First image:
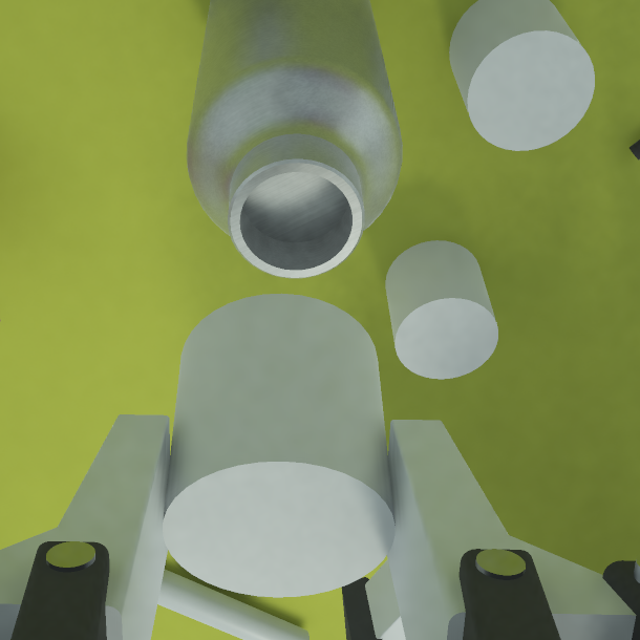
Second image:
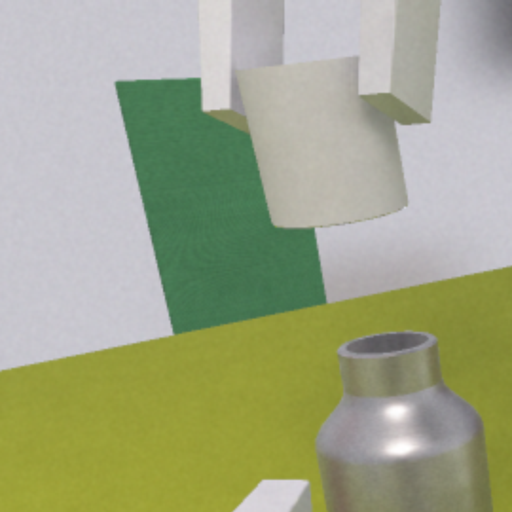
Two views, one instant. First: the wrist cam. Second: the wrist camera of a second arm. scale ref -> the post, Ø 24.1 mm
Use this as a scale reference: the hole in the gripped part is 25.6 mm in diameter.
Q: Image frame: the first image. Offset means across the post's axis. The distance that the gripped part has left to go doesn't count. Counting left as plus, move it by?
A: -3.2 mm
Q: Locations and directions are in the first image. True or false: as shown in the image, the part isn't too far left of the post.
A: False
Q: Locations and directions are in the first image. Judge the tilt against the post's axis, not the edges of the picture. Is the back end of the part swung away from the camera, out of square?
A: Yes
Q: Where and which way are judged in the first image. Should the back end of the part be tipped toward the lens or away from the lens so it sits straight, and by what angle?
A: Toward the lens, 5°
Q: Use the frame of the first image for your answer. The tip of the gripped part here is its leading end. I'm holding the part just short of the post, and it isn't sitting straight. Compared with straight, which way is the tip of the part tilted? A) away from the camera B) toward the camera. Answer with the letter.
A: B
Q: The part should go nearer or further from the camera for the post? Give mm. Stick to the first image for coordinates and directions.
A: Nearer, 6.7 mm.
